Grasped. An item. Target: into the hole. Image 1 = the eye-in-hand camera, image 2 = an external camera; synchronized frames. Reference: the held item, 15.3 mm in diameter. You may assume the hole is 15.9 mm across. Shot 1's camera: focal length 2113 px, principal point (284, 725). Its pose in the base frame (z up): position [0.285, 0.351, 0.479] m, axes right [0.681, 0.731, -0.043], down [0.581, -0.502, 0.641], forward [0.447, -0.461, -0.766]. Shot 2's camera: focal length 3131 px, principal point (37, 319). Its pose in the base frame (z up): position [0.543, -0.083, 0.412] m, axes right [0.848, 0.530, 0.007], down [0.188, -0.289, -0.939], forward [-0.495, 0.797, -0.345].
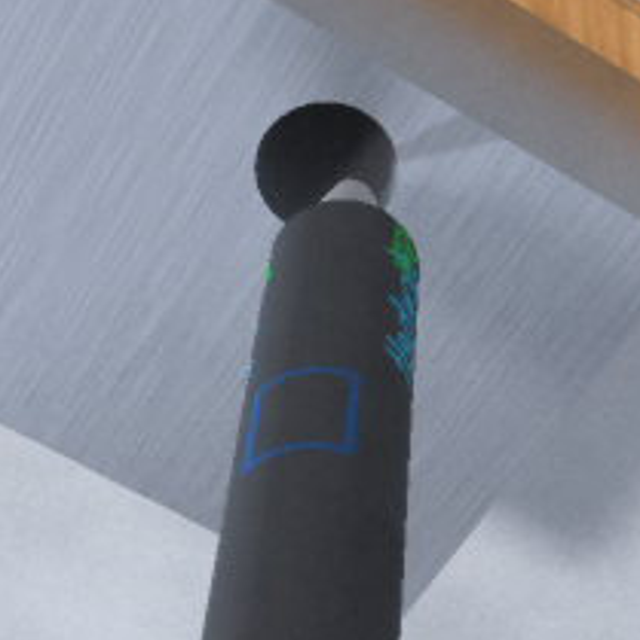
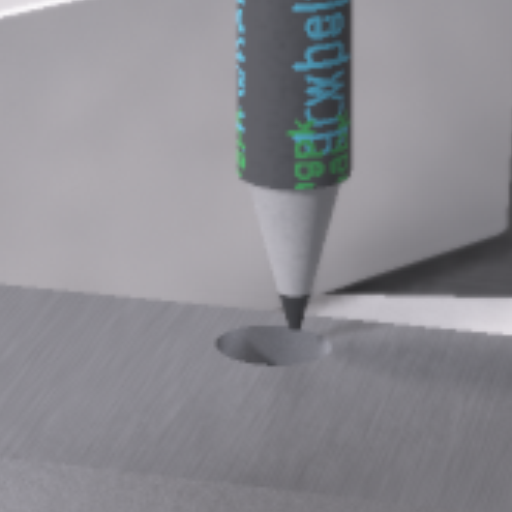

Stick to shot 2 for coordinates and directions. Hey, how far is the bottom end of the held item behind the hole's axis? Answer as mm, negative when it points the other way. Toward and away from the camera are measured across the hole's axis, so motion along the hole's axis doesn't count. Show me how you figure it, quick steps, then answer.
Shot 2: leading end at (294, 329), hole at (273, 345)
Shot 1: leading end at (354, 178), hole at (326, 170)
Let g be the gap along the axis, d the offset away from shot 2's camera, and s the offset to the right in shot 2
s ≈ 2.9 mm
In shot 2 it looks 2.3 mm out along the axis: 0.94 g + 0.35 d = 2.3
In shot 1 it looks 0.7 mm out along the axis: 0.42 g - 0.86 d + 0.27 s = 0.7
Solving: g = 2.0 mm, d = 1.1 mm
Answer: 1.1
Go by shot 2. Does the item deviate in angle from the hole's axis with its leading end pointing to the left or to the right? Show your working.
Leading end at (294, 329)
30 mm back along its center line: (294, 119)
If it were straight, that would be at (302, 120)
The difference has a component of 8.3 px to the left
At about 7.44 px/mm, that's 8.3 / 7.44 = 1.1 mm
Its rear end leans asin(1.1 / 30) = 2° that way, so its leading end points to the right
Answer: Right
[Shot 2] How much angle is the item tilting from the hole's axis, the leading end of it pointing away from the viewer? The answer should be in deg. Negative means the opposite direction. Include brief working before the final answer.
If it were straight, the item would be seen about 70° from end-on
It's seen about 71° from end-on
Its rear end leans 71 - 70 = 1° away from the viewer, so its leading end points toward the viewer
Answer: -1
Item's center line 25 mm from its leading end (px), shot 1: (342, 281)
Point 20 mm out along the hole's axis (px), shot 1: (320, 254)
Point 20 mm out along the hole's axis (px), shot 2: (278, 207)
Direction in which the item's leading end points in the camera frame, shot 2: [0.03, 0.94, 0.33]
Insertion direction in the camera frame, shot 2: [-0.01, 0.94, 0.34]
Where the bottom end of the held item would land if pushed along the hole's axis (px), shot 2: (294, 343)
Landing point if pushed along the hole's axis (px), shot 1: (354, 170)
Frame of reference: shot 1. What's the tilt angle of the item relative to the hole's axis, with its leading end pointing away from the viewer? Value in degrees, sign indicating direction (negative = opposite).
1
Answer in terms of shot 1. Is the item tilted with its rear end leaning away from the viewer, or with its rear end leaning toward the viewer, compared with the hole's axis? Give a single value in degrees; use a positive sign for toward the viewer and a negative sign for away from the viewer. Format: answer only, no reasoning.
1
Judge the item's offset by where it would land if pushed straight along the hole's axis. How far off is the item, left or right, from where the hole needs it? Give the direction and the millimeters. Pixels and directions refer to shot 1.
3.1 mm right
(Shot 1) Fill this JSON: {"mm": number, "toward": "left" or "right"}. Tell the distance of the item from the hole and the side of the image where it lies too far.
{"mm": 3.1, "toward": "right"}
